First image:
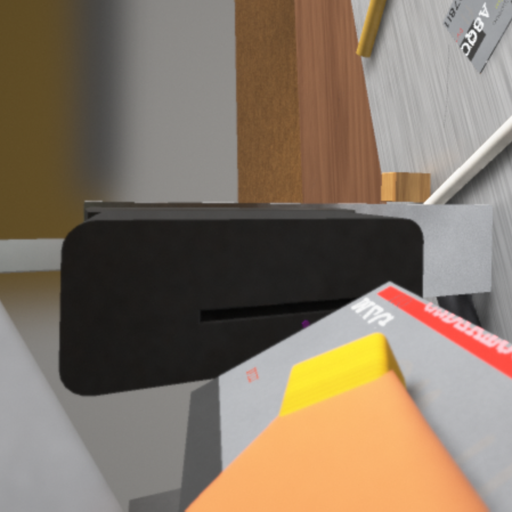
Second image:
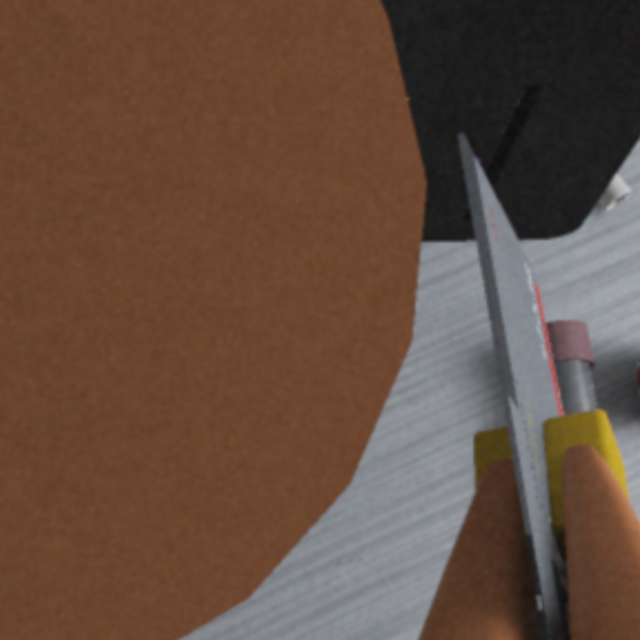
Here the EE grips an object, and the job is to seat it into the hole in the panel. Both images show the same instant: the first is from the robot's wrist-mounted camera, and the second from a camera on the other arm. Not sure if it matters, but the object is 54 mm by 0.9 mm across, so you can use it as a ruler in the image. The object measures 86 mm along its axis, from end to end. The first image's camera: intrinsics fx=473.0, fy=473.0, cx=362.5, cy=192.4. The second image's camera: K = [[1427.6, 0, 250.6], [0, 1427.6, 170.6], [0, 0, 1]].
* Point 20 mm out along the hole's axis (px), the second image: x=513, y=258
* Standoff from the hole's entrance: 13.3 mm
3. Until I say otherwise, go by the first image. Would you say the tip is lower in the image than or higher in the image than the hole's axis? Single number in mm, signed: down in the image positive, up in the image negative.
3.0
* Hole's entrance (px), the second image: x=499, y=160
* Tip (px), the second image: x=500, y=210
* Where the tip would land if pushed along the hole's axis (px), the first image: x=282, y=321
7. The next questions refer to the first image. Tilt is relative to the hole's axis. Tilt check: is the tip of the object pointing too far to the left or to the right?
right
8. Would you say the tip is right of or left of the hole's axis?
Left
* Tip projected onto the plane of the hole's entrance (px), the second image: x=491, y=144
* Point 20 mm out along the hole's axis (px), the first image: x=332, y=326
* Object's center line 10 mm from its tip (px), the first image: x=304, y=347
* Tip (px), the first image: x=297, y=334
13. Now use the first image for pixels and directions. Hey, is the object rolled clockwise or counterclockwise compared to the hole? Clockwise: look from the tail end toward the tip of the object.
Counterclockwise
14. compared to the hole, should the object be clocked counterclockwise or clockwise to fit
clockwise
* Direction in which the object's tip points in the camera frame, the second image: [-0.06, -0.83, 0.55]
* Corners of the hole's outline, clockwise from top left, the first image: x=200, y=311, x=394, y=294, x=394, y=304, x=200, y=322
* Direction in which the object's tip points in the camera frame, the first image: [-0.30, 0.00, 0.95]
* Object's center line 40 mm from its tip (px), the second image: x=537, y=415
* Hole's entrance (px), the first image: x=306, y=307
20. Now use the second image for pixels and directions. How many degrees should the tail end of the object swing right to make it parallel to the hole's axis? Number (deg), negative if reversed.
-2
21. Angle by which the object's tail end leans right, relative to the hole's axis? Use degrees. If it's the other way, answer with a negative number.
2
